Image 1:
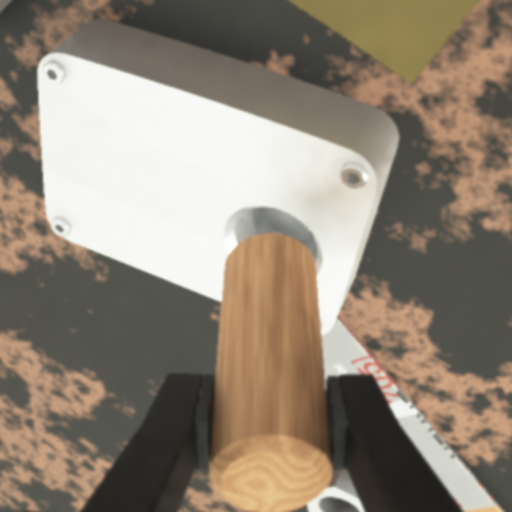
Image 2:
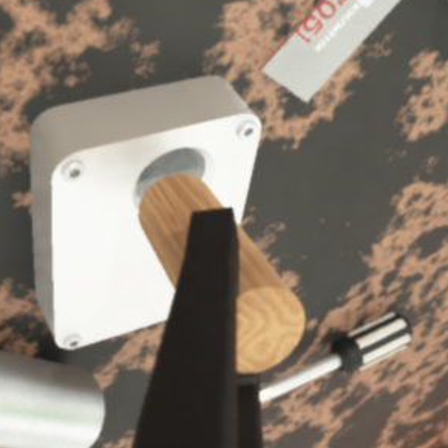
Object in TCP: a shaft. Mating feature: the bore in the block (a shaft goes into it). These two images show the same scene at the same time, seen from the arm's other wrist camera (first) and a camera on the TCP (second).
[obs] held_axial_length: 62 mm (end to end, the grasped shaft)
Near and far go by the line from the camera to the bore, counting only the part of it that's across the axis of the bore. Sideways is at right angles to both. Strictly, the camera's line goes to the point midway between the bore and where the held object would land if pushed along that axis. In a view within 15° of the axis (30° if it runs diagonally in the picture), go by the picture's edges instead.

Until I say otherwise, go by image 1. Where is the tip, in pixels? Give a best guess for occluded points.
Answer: (270, 266)
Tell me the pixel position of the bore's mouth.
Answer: (272, 248)
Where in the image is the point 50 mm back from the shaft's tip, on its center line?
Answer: (270, 430)
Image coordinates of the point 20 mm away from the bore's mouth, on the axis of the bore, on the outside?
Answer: (240, 303)
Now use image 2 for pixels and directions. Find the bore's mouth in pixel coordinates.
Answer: (174, 182)
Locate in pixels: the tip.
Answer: (174, 207)
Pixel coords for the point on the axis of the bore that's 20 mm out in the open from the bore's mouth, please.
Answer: (206, 231)
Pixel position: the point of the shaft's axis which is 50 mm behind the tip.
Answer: (239, 305)
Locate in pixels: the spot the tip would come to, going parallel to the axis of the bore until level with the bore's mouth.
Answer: (156, 179)
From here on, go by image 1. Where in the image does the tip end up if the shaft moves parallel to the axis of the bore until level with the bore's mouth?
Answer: (287, 236)
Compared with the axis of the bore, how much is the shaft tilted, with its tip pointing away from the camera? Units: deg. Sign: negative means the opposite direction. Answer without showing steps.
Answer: 15
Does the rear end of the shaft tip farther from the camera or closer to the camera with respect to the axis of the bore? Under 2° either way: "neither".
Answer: closer
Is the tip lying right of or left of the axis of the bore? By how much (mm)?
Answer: right, 1.7 mm
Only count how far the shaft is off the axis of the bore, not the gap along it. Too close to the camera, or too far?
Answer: Too close.
